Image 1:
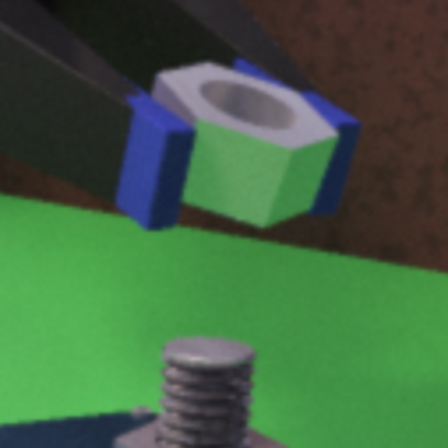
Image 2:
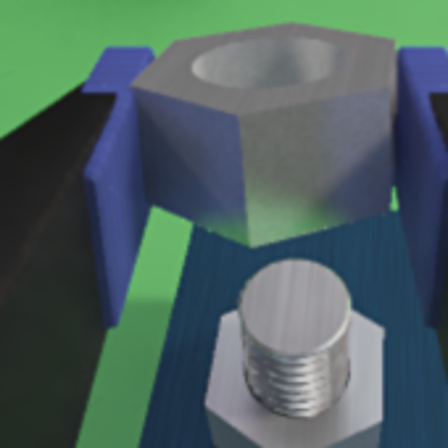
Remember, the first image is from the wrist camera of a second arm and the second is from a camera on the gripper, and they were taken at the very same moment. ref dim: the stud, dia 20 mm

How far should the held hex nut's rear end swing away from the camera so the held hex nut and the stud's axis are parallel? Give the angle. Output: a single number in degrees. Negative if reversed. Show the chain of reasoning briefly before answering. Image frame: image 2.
If it were straight, the held hex nut would be seen about 42° from end-on
It's seen about 63° from end-on
Its rear end leans 63 - 42 = 21° farther from the camera, so its lower end points closer to the camera
Answer: -21

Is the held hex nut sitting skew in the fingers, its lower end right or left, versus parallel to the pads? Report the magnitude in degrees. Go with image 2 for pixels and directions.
3° right

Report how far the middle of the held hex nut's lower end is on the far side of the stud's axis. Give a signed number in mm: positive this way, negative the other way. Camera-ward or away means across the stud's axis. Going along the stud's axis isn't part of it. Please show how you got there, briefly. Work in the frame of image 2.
Image 2: lower end at [278, 176], stud at [294, 304]
Image 1: lower end at [222, 181], stud at [209, 347]
Let g be the gap along the axis, d the offset away from image 2's camera, and s the offset to the right in image 2
s ≈ -1.5 mm
In image 2 it looks 17.3 mm out along the axis: 0.54 g + 0.84 d + 0.01 s = 17.3
In image 1 it looks 33.4 mm out along the axis: 0.97 g - 0.18 d - 0.16 s = 33.4
Solving: g = 34.0 mm, d = -1.2 mm
Answer: -1.2
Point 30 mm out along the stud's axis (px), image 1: [219, 202]
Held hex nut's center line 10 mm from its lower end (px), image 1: [238, 136]
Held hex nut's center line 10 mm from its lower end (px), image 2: [273, 109]
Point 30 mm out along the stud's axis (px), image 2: [289, 188]
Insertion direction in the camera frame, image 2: [0.03, 0.73, 0.68]
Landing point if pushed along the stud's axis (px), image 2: [285, 310]
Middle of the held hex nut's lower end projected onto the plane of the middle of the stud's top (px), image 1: [211, 345]

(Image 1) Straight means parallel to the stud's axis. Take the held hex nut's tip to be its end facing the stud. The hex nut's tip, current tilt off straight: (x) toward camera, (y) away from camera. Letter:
y

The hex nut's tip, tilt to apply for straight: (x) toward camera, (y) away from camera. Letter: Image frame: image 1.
x
